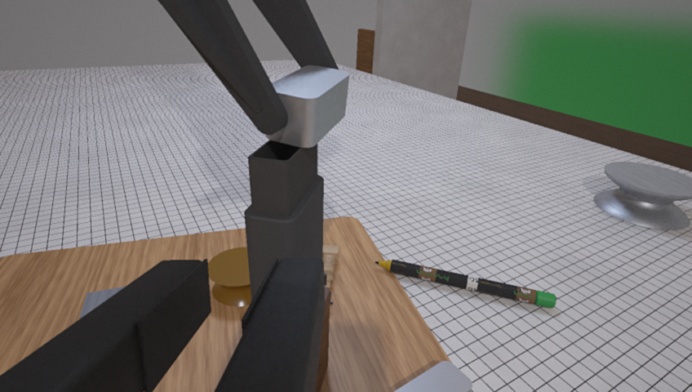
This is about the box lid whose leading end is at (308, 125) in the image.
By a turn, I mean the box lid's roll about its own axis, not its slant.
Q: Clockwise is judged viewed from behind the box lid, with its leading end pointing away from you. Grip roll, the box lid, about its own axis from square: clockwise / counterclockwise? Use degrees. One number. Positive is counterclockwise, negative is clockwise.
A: +6
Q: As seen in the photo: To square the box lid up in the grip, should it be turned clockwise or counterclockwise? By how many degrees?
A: clockwise, 6°
